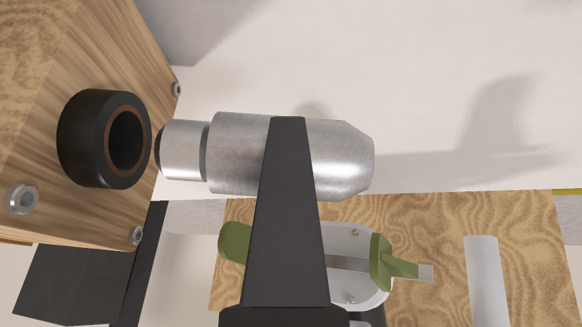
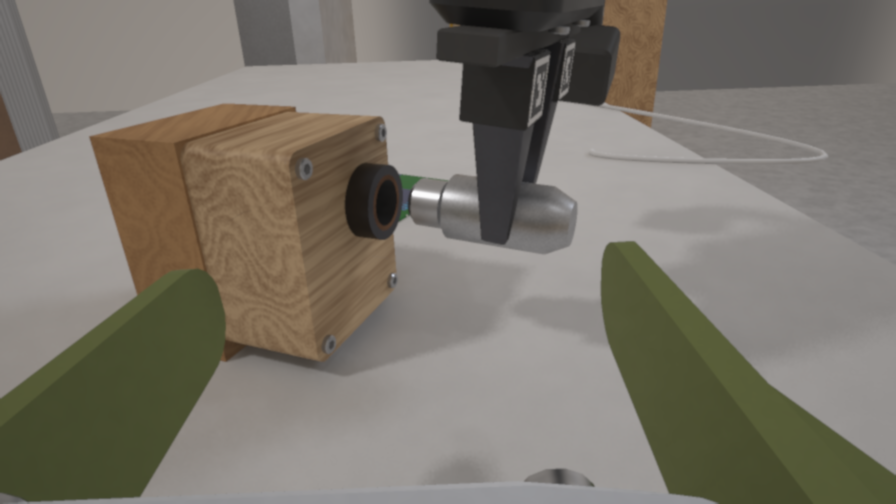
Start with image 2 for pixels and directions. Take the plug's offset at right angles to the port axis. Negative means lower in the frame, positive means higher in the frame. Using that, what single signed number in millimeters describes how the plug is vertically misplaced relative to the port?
+1.7 mm

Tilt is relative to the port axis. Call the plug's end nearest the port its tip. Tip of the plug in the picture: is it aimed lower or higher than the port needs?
higher

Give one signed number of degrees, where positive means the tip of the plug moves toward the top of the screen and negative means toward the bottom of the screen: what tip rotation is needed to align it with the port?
-2
